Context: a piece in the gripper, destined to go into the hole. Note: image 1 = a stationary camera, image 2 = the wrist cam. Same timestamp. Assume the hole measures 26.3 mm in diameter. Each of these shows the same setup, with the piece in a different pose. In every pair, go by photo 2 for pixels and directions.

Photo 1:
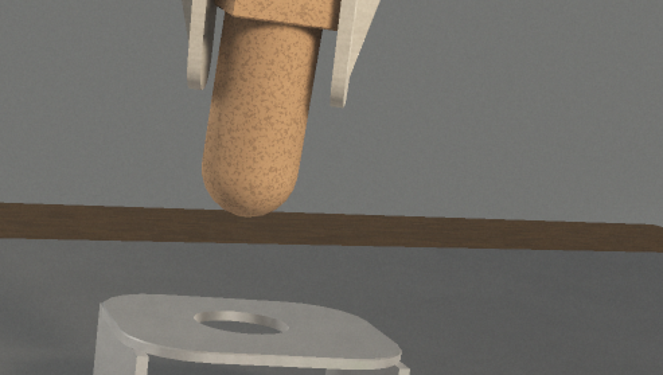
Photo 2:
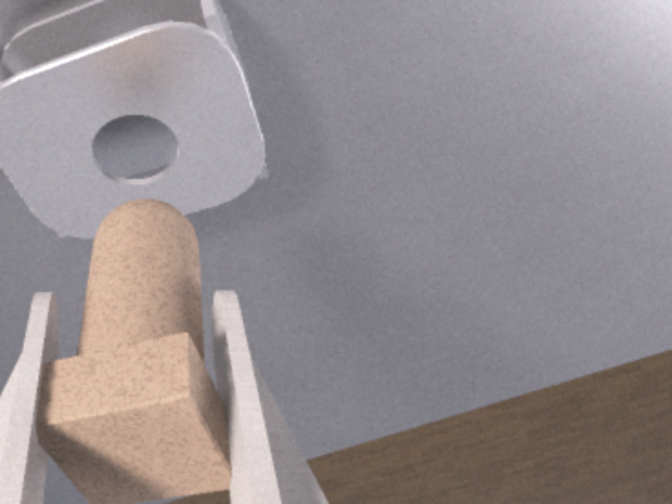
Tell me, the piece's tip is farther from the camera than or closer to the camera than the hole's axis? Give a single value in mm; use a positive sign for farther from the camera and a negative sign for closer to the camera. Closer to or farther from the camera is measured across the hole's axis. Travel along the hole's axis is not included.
-1
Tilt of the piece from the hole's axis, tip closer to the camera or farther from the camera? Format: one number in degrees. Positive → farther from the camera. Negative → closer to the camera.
4
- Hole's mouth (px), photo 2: [135, 151]
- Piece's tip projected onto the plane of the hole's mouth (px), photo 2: [145, 149]

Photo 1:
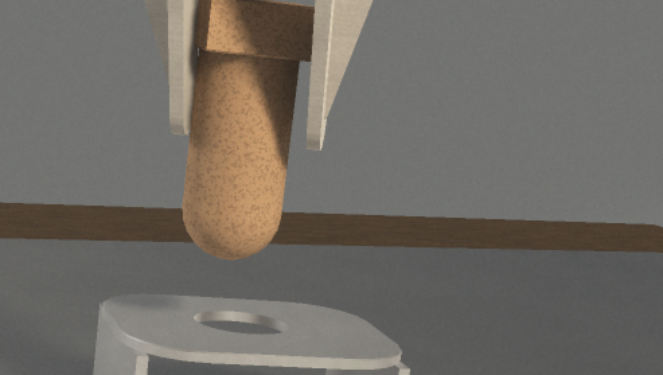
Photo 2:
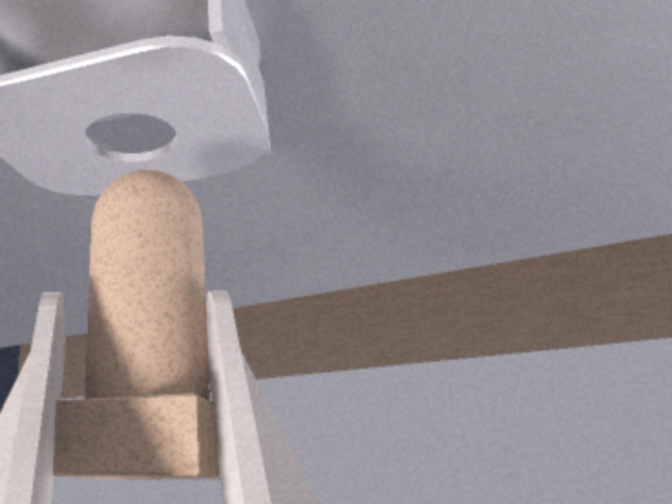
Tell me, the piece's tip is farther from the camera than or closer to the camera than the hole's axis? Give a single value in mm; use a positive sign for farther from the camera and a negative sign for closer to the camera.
-16
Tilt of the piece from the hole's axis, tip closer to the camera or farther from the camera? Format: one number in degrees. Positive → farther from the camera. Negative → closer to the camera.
0
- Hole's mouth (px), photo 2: [130, 138]
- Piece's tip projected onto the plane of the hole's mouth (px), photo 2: [146, 107]
